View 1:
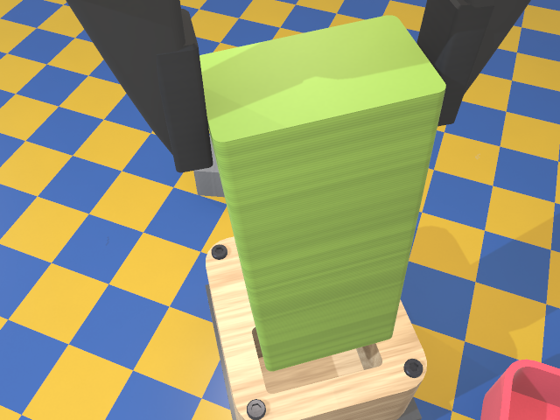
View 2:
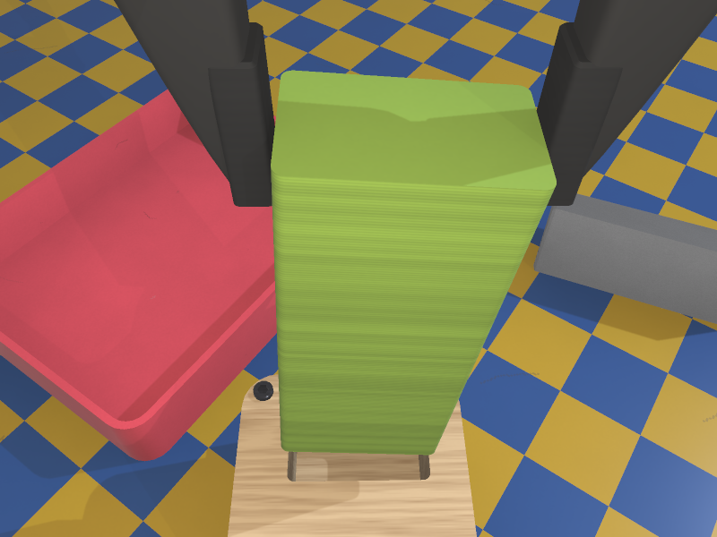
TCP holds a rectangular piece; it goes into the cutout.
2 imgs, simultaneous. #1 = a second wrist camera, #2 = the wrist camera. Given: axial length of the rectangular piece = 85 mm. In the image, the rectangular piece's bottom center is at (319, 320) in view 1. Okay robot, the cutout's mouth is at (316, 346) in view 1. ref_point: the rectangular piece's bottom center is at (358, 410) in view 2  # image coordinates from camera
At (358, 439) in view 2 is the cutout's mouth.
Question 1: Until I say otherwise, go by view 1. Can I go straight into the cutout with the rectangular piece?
No. Swing the rectangular piece's upper end 4.4° right, pivoting on its bottom. Then guide it straight in.
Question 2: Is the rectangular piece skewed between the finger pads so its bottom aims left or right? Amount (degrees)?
right, 4.4°
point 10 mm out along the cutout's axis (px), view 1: (318, 331)
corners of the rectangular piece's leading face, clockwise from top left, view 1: (249, 303), (367, 272), (394, 337), (267, 373)
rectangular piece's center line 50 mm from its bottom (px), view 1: (317, 210)
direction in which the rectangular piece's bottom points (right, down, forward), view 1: [0.07, 0.62, 0.78]
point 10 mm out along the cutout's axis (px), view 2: (358, 422)
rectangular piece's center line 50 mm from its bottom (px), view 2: (381, 285)
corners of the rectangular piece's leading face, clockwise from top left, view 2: (286, 367), (429, 372), (436, 455), (280, 451)
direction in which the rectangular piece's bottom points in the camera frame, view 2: [-0.08, 0.61, 0.79]
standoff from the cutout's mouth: 17.1 mm
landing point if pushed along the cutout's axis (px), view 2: (358, 439)
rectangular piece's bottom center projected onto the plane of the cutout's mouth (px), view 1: (316, 345)
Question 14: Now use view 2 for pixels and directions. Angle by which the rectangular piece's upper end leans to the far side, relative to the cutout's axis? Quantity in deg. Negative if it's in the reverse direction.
-0.8
